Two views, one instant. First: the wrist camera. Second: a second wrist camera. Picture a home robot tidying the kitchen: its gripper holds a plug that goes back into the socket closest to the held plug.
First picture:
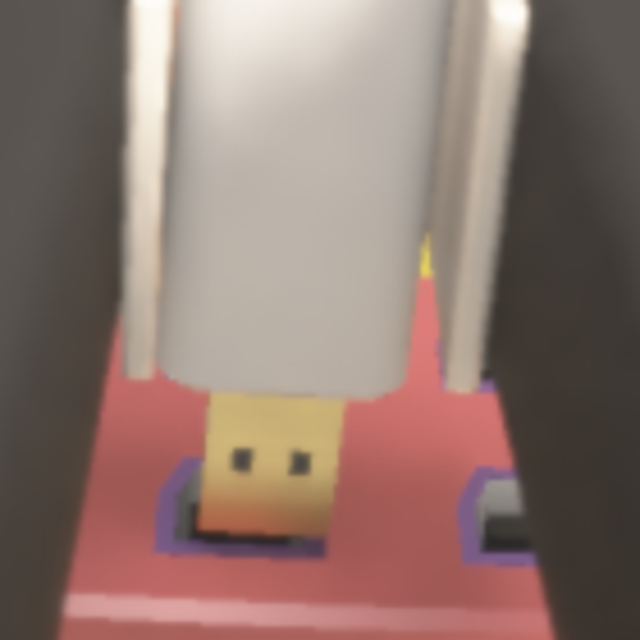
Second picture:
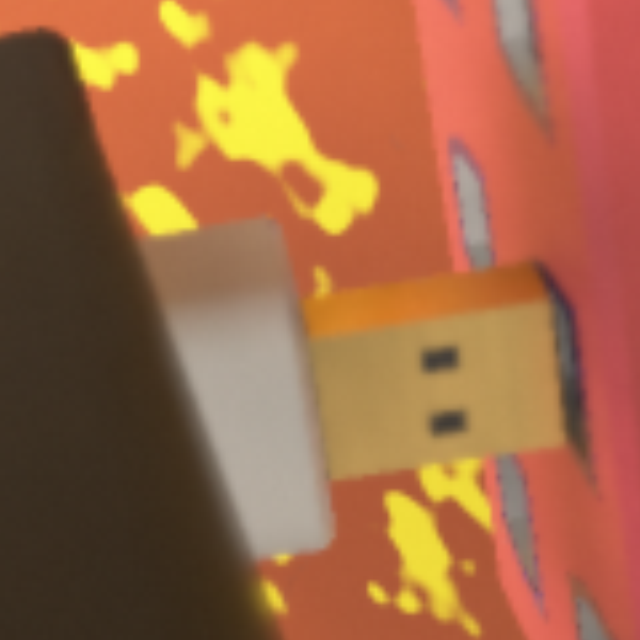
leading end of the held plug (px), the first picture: (263, 502)
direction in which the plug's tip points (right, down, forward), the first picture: [-0.08, 0.93, 0.35]
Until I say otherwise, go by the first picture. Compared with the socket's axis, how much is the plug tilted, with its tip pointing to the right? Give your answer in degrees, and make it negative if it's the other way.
-1
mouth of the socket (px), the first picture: (240, 507)
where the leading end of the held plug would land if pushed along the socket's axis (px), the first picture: (262, 508)
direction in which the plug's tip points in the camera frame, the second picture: [0.97, -0.16, -0.15]
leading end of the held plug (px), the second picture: (548, 340)
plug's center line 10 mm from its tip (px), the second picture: (347, 372)
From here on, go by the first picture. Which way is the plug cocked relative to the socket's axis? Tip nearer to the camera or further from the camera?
nearer
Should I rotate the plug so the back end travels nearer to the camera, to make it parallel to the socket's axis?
yes
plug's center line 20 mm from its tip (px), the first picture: (290, 226)
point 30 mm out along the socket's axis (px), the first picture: (268, 91)
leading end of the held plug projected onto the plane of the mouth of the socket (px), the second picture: (557, 338)
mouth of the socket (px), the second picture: (560, 362)
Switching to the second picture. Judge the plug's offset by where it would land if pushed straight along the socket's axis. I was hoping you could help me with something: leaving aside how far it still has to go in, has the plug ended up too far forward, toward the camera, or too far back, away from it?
forward
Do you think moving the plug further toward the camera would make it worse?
Yes
